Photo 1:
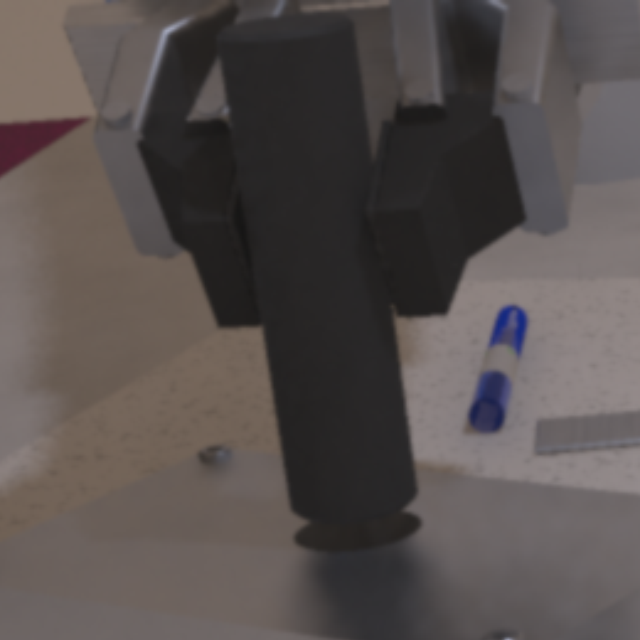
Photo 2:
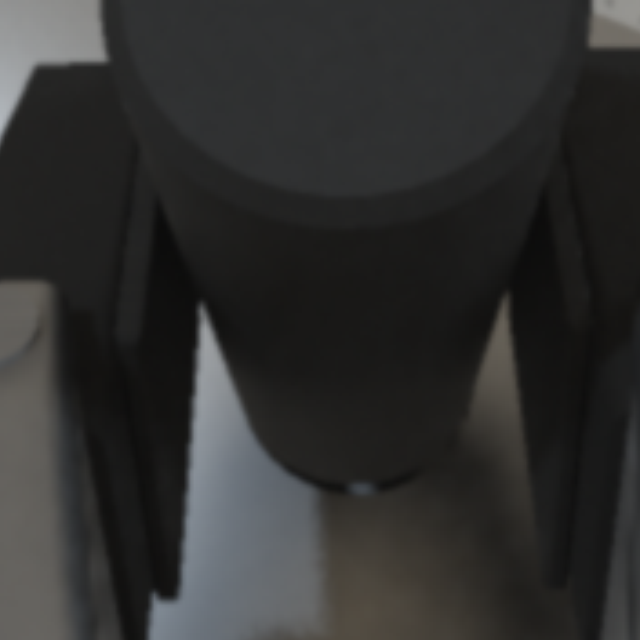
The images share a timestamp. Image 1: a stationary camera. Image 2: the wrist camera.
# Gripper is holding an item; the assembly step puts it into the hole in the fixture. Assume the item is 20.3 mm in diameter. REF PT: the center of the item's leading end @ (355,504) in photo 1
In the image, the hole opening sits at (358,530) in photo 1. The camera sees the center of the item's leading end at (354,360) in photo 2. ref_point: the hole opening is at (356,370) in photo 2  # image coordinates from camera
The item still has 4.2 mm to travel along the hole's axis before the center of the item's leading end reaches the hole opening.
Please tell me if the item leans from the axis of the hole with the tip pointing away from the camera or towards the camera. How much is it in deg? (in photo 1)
0 degrees
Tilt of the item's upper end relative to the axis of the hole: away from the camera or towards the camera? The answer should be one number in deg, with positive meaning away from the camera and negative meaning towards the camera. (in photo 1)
0
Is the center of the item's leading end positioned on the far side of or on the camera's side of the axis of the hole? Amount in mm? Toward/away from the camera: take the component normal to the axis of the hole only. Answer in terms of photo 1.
Camera's side, 0.1 mm
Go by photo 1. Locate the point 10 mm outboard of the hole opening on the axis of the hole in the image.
(349,470)
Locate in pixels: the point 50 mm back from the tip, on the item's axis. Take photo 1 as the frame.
(308,191)
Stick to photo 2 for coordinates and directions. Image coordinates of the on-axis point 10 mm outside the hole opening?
(355,346)
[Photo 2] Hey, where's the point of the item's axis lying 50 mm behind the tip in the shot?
(350,172)
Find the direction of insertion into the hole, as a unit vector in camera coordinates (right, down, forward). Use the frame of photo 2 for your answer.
[0.00, 0.42, 0.91]
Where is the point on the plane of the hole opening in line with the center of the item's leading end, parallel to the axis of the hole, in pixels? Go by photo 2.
(355,370)
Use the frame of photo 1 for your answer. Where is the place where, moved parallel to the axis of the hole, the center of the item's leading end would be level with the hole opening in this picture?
(358,530)
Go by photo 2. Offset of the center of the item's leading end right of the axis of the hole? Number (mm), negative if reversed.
-0.1
